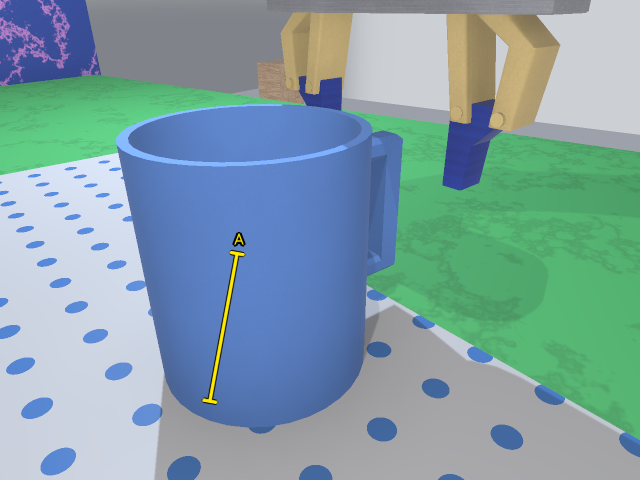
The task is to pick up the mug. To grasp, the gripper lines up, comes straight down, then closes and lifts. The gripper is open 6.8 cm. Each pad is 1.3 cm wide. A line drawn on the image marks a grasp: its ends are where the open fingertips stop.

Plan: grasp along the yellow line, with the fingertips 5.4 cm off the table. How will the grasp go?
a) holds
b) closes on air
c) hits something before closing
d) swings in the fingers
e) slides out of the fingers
a
